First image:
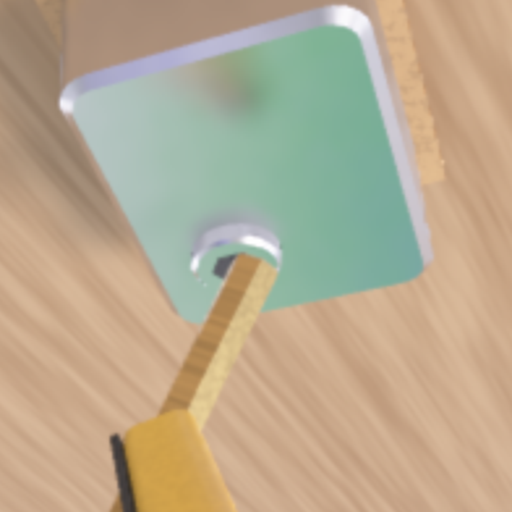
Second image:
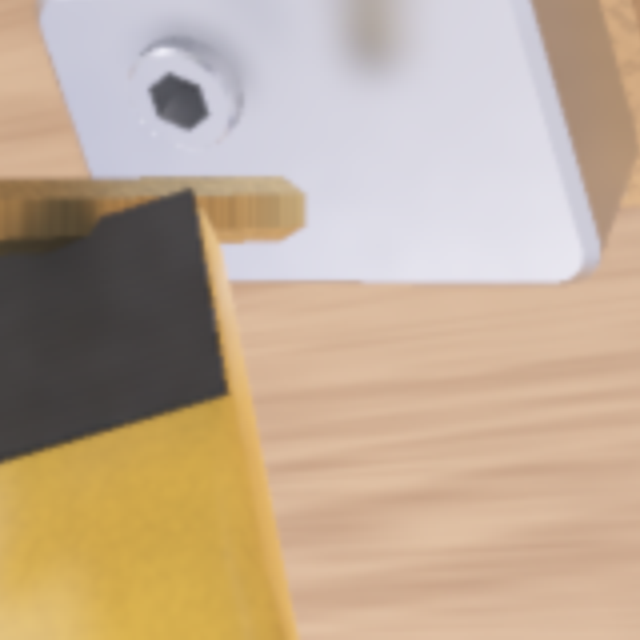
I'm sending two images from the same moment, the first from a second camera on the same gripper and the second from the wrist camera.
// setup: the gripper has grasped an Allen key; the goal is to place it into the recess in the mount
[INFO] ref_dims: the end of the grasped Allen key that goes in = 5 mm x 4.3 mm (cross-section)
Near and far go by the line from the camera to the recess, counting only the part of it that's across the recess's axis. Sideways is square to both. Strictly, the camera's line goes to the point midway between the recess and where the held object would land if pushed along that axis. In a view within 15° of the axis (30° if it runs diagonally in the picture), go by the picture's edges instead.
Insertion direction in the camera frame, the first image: [0.05, -0.83, 0.55]
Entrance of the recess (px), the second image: (178, 101)
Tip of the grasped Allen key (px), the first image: (257, 263)
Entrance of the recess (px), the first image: (236, 267)
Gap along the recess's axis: 9.1 mm
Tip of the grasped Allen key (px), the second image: (284, 208)
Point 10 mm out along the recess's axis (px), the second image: (132, 165)

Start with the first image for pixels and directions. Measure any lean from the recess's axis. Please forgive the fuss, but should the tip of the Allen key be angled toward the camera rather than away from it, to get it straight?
No

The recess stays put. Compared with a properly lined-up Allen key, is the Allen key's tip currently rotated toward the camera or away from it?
The tip is rotated 16° toward the camera.
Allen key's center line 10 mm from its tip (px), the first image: (214, 350)

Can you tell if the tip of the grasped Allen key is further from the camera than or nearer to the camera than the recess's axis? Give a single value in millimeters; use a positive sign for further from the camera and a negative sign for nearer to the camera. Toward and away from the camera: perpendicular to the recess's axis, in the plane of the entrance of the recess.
-12.4

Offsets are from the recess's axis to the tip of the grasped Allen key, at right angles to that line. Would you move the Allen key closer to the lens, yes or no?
No
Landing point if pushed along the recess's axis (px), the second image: (321, 146)
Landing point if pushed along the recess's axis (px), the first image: (251, 194)
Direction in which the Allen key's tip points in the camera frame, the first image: [0.46, -0.87, 0.18]
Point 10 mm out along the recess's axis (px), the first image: (242, 341)

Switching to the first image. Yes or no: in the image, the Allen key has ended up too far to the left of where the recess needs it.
No

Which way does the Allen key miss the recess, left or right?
right

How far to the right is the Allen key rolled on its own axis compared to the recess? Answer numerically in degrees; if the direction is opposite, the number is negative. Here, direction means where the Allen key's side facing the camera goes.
2
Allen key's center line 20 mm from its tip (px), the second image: (131, 212)

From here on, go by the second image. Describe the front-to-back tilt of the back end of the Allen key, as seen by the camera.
Leaning toward the camera
